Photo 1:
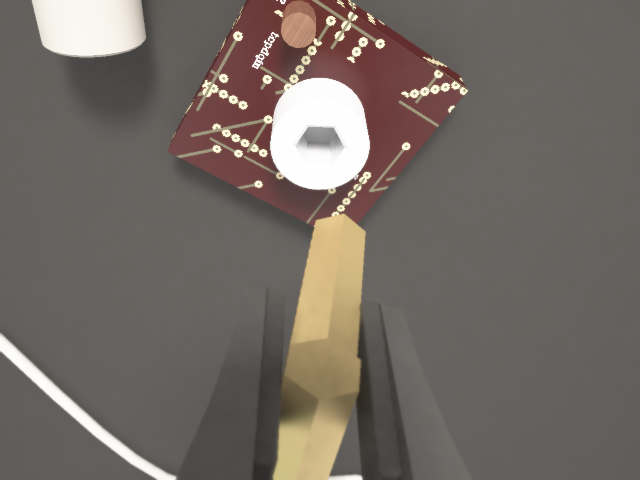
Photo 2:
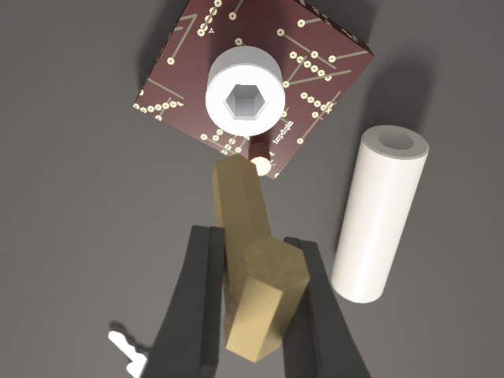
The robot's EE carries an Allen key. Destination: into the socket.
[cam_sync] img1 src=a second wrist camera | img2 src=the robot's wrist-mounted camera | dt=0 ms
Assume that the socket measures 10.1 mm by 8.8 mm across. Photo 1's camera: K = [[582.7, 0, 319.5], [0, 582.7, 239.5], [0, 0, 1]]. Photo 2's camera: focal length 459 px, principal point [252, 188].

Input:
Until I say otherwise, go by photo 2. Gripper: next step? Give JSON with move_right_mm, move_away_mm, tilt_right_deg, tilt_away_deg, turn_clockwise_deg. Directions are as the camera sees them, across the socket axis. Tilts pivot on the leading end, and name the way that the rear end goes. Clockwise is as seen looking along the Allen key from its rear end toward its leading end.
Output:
{"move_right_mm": 2.5, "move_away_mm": -0.2, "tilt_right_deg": -7, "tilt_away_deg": -4, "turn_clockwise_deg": 21}
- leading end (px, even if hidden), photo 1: [337, 236]
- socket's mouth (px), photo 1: [320, 148]
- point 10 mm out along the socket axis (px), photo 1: [320, 173]
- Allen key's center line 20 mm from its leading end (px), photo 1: [326, 316]
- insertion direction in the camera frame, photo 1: [-0.01, -0.60, 0.80]
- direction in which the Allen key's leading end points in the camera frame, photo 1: [0.10, -0.54, 0.84]
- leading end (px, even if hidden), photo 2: [233, 170]
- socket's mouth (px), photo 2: [245, 102]
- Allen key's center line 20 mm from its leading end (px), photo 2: [245, 244]
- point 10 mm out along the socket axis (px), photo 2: [245, 121]
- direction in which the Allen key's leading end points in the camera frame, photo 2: [-0.13, -0.65, 0.75]
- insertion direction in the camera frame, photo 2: [-0.02, -0.60, 0.80]
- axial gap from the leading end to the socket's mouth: 29.9 mm
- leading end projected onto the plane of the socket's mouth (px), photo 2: [235, 102]
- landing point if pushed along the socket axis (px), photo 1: [332, 147]

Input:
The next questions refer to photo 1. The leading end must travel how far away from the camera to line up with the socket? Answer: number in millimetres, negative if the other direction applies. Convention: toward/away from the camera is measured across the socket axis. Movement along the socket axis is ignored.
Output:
0.0
